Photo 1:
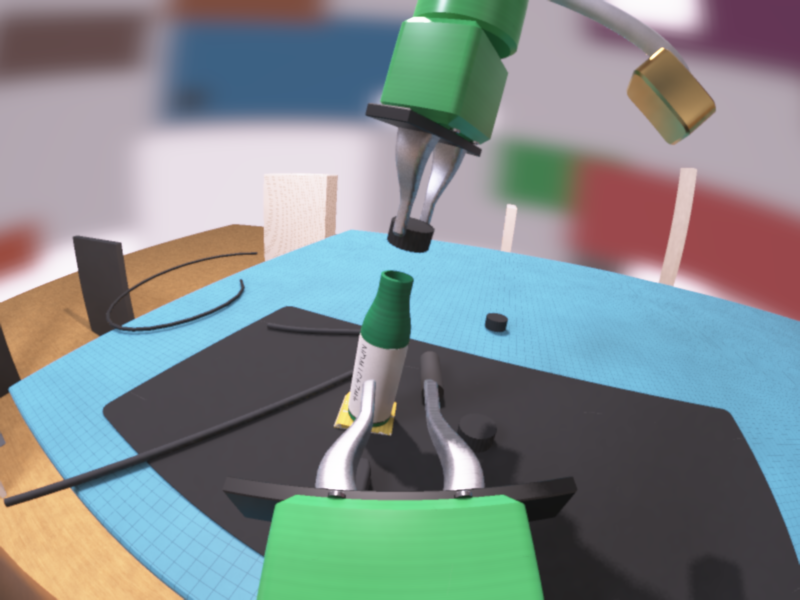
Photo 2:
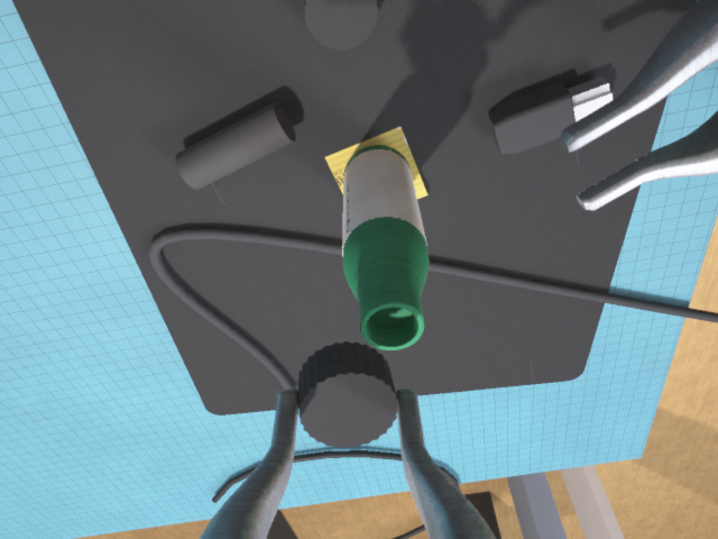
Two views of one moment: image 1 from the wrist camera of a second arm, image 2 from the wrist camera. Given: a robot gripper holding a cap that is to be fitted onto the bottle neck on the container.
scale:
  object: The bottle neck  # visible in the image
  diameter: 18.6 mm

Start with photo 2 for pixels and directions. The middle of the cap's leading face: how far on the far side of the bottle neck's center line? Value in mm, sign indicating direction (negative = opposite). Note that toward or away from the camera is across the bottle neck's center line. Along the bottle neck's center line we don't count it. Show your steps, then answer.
Photo 2: leading end at (344, 379), bottle neck at (392, 327)
Photo 1: leading end at (407, 243), bottle neck at (397, 275)
Let g be the gap along the axis, d the offset away from photo 2's camera, and s the offset to the right in photo 2
s ≈ -13.8 mm
In photo 2 it looks 12.5 mm out along the axis: 0.66 g + 0.75 d + 0.05 s = 12.5
In photo 1 it looks 19.3 mm out along the axis: 0.95 g + 0.12 d - 0.29 s = 19.3
Solving: g = 15.6 mm, d = 3.8 mm
Final answer: 3.8
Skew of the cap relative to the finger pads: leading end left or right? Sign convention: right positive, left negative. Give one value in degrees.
-6
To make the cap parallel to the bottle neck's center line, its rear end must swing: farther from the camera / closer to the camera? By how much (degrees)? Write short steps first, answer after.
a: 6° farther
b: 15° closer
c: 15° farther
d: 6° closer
If it were straight, the cap would be seen about 47° from end-on
It's seen about 41° from end-on
Its rear end leans 47 - 41 = 6° closer to the camera, so its leading end points farther from the camera
Final answer: a
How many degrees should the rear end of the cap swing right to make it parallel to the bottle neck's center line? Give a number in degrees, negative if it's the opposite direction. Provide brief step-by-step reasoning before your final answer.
Leading end at (344, 379)
10 mm back along its center line: (348, 405)
If it were straight, that would be at (344, 408)
The difference has a component of 4.1 px right
At about 3.94 px/mm, that's 4.1 / 3.94 = 1.0 mm
Its rear end leans asin(1.0 / 10) = 6° that way, so its leading end points left
Final answer: -6
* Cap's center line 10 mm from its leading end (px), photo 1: (412, 227)
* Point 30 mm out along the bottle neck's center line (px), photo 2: (400, 410)
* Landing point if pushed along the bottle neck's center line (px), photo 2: (345, 339)
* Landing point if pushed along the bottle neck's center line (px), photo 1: (402, 269)
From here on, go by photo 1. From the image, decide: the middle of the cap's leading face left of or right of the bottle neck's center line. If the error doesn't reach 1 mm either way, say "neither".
Right
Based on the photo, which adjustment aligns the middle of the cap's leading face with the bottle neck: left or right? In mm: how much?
Left, 1.8 mm
